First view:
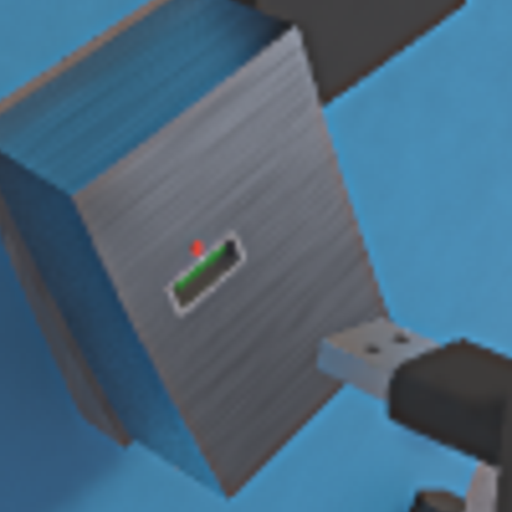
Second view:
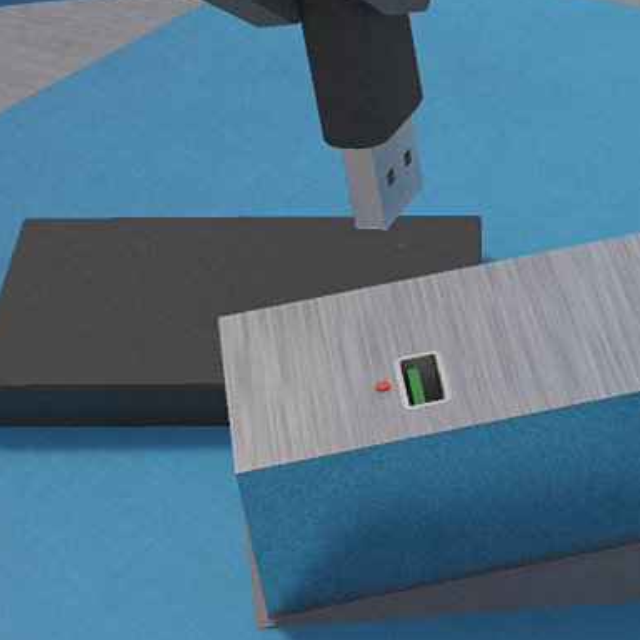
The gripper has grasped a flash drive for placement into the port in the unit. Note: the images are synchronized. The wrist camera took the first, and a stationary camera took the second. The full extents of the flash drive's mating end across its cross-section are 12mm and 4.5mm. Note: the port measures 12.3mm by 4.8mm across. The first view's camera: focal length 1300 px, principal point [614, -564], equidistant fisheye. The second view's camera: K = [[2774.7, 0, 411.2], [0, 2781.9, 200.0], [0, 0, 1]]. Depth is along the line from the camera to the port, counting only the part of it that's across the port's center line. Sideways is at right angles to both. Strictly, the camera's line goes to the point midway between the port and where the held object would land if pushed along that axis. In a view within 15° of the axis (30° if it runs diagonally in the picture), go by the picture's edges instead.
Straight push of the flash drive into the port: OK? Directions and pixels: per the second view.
No. Twist the flash drive 30° counterclockwise, as seen from its back end. Then slide it straight in.
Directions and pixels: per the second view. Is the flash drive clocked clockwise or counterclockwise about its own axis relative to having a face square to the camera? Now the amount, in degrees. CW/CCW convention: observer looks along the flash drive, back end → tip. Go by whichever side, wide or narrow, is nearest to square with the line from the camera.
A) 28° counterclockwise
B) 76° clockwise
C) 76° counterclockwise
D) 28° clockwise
D
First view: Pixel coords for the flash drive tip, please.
[349, 342]
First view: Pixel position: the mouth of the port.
[206, 273]
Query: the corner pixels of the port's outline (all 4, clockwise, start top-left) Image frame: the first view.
[170, 287], [231, 235], [241, 259], [181, 310]
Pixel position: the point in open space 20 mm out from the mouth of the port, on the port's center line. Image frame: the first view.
[316, 330]
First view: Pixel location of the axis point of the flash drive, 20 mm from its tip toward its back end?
[481, 401]
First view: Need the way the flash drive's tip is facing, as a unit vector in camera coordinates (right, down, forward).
[-0.86, 0.01, 0.50]
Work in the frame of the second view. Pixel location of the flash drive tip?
[390, 207]
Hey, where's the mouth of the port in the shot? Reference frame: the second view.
[422, 379]
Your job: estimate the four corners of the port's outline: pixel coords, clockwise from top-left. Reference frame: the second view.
[398, 361], [434, 353], [446, 399], [409, 406]
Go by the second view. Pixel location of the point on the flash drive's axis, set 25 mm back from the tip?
[356, 25]
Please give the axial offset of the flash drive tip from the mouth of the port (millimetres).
25 mm
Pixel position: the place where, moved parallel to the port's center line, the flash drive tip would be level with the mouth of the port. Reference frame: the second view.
[422, 378]
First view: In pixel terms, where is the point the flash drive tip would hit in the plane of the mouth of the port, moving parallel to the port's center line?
[209, 271]
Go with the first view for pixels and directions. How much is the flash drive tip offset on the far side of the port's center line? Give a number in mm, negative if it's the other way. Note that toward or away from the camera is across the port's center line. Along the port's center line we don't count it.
0
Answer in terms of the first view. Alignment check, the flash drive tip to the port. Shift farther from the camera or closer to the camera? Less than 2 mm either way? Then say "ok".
ok
